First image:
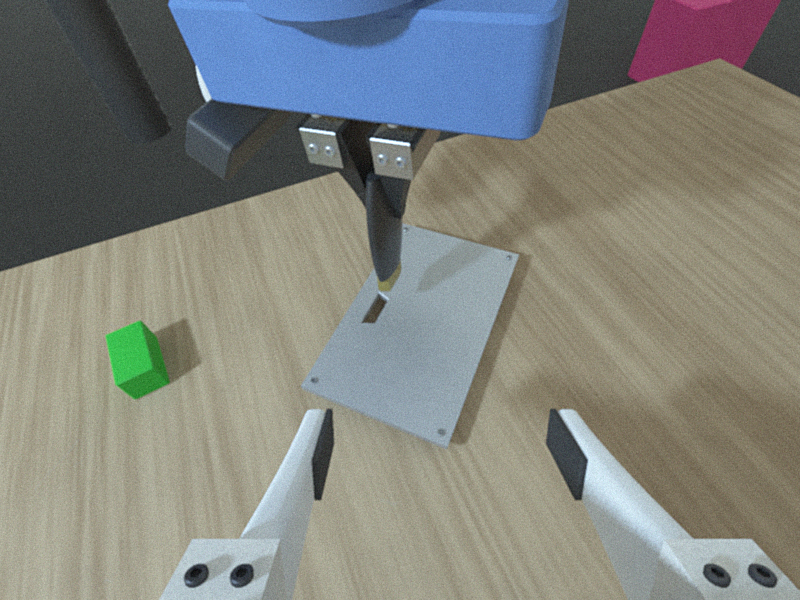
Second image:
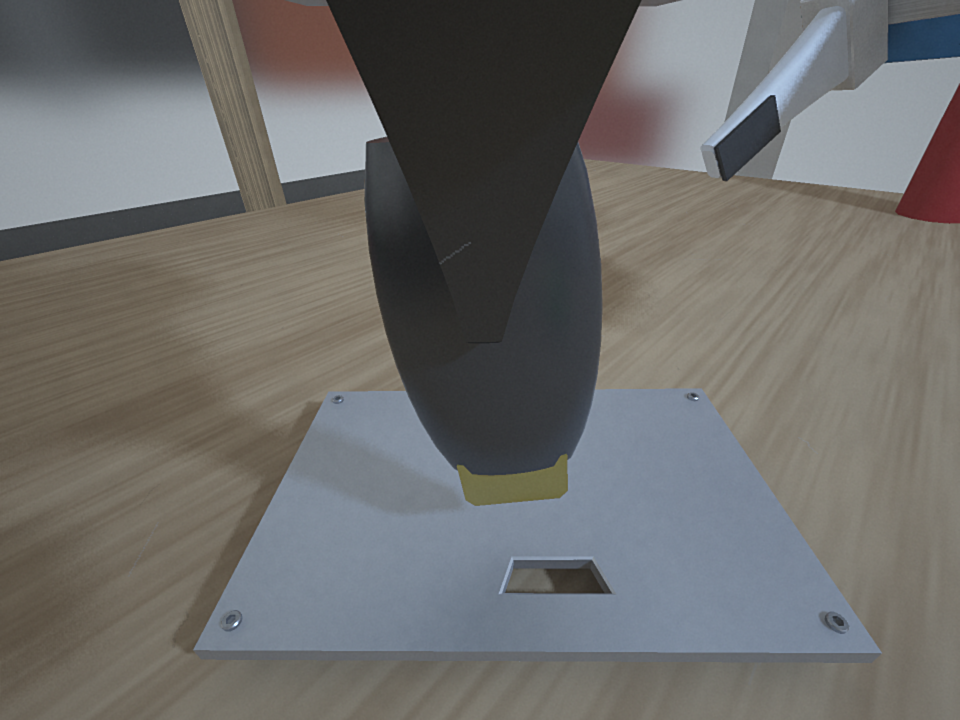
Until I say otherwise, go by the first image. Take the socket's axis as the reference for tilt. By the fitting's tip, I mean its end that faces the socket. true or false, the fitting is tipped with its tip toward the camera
true
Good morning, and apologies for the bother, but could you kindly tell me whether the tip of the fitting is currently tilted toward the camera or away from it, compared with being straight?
Toward
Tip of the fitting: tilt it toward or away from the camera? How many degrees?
Away, 7°
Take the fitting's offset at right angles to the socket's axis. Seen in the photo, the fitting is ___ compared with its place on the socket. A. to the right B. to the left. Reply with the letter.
A
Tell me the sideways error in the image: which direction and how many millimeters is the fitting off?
Right, 11 mm
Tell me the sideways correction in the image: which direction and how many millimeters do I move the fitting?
Left, 11 mm
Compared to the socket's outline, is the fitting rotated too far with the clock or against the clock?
against
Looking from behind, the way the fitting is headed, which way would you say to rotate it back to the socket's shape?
Clockwise.
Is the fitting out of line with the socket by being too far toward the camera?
No
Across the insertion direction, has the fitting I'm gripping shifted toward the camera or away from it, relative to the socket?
It has shifted away from the camera.
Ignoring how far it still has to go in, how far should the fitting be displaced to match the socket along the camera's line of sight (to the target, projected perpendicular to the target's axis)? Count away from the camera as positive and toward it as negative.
-4 mm
